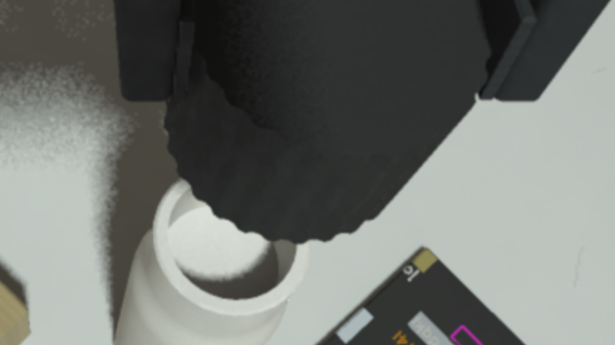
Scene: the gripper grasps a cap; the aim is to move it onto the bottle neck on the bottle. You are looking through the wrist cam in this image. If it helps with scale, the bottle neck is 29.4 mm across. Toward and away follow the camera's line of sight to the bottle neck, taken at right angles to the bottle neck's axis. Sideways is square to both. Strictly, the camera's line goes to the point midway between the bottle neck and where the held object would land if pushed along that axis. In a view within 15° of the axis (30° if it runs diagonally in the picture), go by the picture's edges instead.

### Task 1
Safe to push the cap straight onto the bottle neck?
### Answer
Yes. It's lined up and straight, so slide it straight on.
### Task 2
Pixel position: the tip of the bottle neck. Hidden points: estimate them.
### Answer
(232, 235)
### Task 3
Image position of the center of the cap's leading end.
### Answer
(286, 125)
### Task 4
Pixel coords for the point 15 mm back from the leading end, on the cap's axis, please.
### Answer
(310, 76)
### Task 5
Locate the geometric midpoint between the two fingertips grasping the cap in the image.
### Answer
(322, 50)
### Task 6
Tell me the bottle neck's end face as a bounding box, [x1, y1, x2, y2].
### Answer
[157, 165, 308, 311]
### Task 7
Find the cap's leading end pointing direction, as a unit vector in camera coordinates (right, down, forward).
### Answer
[-0.04, 0.47, 0.88]
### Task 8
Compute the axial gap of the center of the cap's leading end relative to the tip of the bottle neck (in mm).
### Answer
48.4 mm
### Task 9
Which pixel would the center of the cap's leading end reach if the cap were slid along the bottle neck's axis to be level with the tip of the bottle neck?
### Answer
(232, 234)
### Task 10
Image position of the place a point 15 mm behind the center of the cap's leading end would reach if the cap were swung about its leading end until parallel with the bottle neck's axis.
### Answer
(310, 76)
